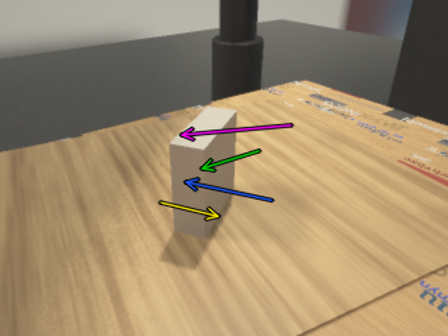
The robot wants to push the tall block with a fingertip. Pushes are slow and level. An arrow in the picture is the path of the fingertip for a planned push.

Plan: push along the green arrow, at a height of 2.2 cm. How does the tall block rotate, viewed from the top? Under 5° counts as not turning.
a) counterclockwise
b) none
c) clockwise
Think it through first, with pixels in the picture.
The push goes from (259, 150) to (202, 168).
In the picture, it goes mostly left.
The center of mass is at (206, 169). Projected to the push's height, it's at (206, 180).
The push's line passes above the center of mass.
Pushing left, above the center of mass, turns it counterclockwise.
Answer: a
